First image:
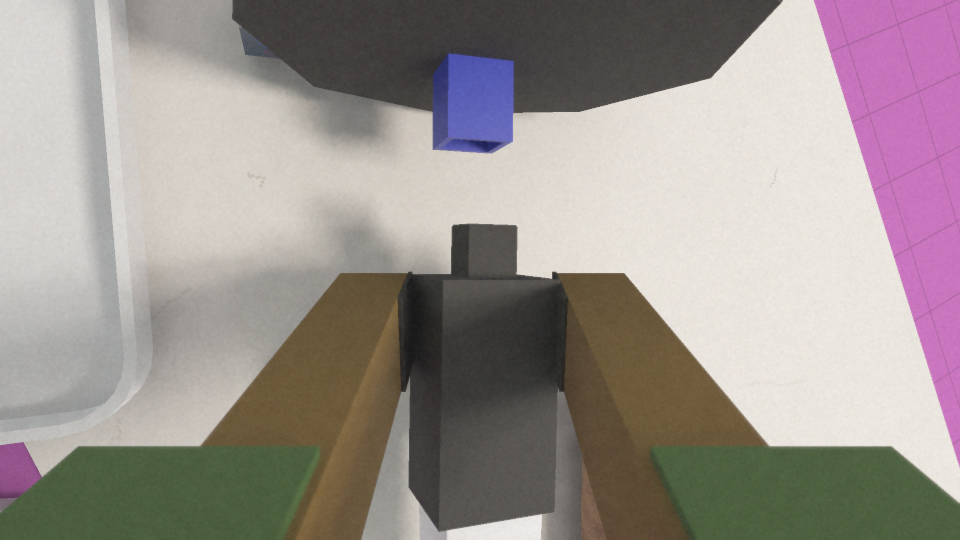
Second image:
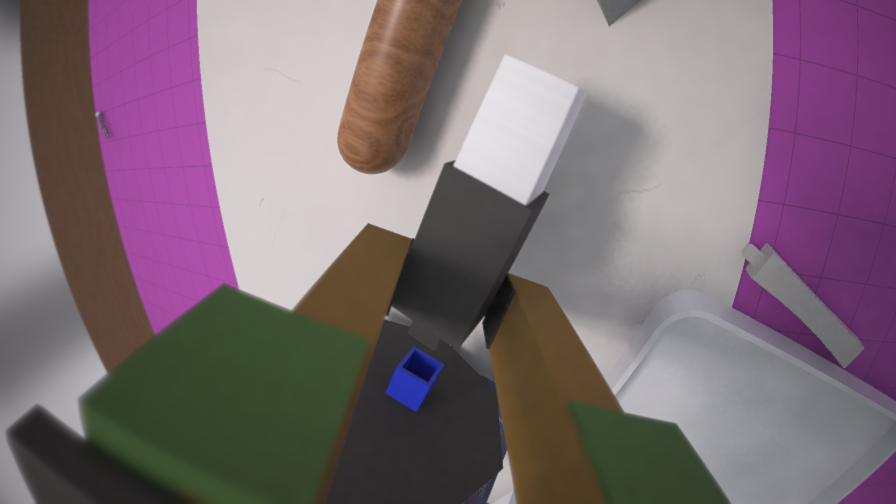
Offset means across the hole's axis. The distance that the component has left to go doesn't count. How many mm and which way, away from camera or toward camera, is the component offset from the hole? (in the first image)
1 mm toward the camera.

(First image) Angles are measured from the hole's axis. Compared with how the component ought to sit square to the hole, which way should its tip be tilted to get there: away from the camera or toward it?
Away from the camera

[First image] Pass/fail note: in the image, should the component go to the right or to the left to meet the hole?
To the left

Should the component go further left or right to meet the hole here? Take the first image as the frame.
left

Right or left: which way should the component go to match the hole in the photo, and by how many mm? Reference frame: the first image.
Left, 3 mm
